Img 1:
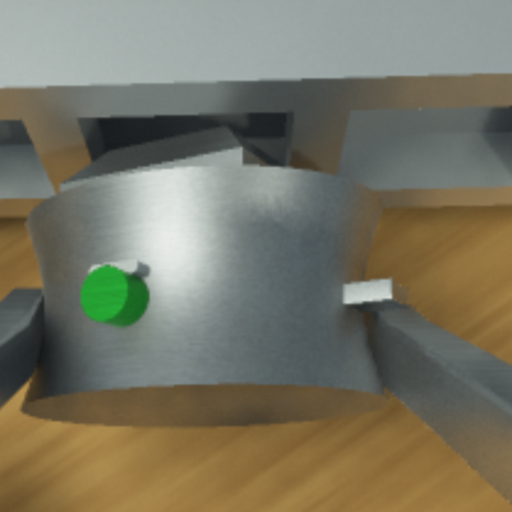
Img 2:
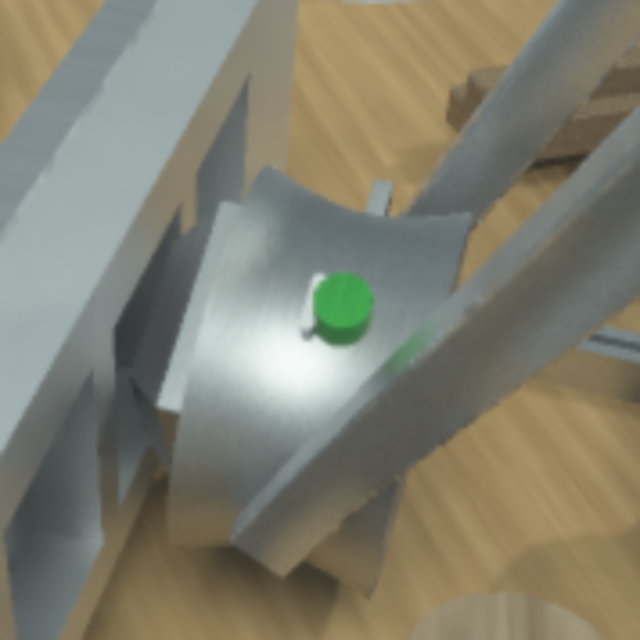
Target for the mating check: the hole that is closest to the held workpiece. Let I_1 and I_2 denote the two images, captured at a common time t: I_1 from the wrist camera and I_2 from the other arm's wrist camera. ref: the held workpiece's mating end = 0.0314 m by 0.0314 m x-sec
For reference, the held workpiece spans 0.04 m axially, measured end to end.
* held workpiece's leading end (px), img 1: (200, 159)
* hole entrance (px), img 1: (190, 158)
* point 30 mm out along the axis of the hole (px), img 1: (191, 339)
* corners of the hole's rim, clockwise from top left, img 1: (76, 117), (294, 111), (286, 192), (103, 196)
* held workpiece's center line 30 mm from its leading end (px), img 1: (200, 344)
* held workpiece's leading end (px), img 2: (158, 344)
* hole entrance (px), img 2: (149, 356)
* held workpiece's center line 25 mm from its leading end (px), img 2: (322, 384)
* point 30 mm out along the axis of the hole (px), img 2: (348, 396)
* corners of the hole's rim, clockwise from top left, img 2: (181, 201), (179, 378), (119, 507), (113, 328)
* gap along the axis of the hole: 0.8 mm
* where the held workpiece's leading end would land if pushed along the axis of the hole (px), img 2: (152, 343)
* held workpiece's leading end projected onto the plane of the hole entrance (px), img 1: (200, 154)

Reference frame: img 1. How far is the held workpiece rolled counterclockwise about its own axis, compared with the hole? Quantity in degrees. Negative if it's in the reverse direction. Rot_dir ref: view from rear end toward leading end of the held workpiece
27

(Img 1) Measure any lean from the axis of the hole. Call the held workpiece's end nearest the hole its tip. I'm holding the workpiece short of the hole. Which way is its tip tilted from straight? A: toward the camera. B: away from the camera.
A

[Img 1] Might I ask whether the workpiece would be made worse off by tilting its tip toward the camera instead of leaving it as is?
Yes

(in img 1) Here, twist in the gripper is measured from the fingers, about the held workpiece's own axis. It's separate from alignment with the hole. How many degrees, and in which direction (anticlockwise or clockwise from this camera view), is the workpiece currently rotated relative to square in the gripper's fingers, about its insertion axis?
30°, anticlockwise

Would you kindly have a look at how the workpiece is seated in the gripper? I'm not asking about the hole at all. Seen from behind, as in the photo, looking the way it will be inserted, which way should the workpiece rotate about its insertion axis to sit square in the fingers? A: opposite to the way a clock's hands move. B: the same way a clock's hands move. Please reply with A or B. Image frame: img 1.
B

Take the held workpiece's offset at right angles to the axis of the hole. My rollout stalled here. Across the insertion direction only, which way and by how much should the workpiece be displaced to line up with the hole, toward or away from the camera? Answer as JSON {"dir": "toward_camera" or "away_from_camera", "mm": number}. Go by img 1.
{"dir": "away_from_camera", "mm": 1.3}

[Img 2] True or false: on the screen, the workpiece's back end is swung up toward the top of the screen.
False
